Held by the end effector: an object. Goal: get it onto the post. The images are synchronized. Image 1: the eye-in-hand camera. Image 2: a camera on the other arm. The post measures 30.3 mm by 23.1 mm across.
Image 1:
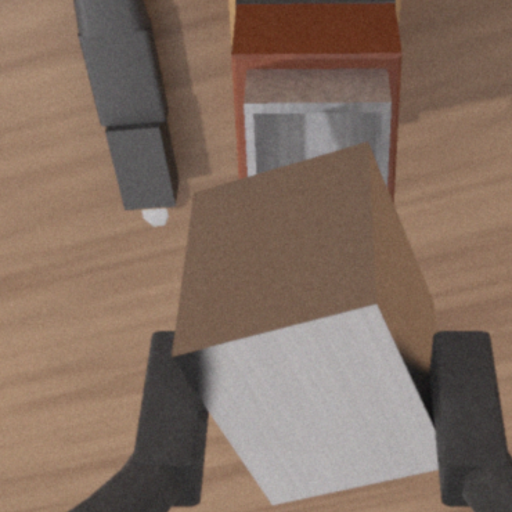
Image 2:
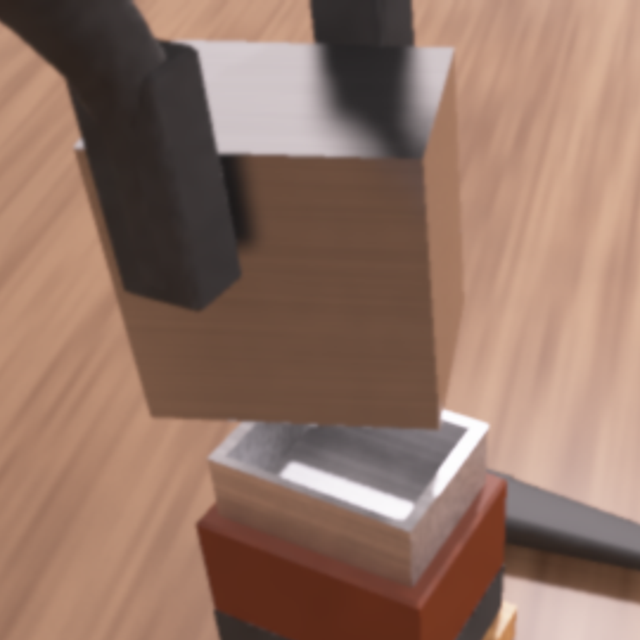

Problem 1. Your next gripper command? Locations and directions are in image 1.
Swing the object's rear end 3° toward the viewer, pivoting on its leading end. Twist it 20° clockwise, as seen from its rear end. Shift the object 0.4 cm toward the viewer. Then slide it straight on.
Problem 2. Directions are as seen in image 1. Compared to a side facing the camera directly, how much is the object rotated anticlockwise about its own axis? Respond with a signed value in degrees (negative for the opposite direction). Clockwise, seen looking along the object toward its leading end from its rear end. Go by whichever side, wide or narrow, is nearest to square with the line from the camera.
20
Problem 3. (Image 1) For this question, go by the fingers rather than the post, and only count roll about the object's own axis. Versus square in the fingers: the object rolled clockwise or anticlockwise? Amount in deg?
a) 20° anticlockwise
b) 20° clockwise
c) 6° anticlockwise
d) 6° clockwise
a
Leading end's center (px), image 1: x=319, y=249
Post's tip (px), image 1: x=317, y=182
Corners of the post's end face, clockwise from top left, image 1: x=244, y=103, x=391, y=102, x=384, y=253, x=252, y=255
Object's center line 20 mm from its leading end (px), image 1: x=319, y=340
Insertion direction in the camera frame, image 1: [-0.02, -0.66, 0.75]
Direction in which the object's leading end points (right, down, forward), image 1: [0.00, -0.70, 0.71]
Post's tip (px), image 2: x=350, y=441
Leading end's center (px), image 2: x=317, y=358
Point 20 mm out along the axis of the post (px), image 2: x=340, y=318
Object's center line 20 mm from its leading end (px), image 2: x=295, y=214
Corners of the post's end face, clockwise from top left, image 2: x=299, y=363, x=487, y=425, x=410, y=532, x=207, y=458
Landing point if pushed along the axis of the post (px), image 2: x=324, y=433
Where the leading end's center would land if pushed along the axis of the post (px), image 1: x=318, y=202
